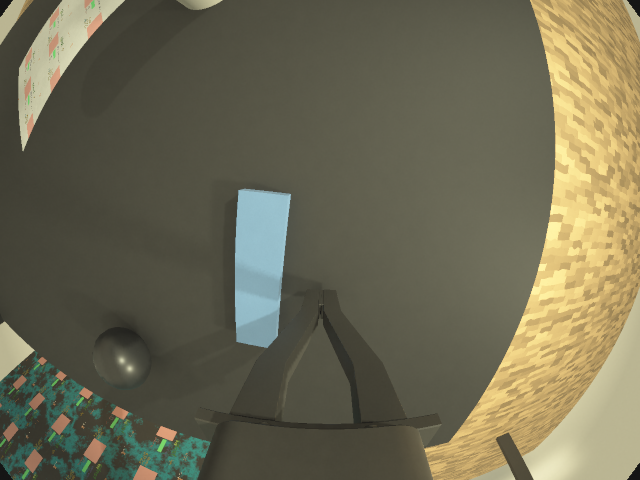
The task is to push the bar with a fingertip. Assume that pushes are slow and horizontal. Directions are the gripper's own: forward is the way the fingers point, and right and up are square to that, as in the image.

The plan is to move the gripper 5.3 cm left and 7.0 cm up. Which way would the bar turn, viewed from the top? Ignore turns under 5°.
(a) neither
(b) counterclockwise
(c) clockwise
b
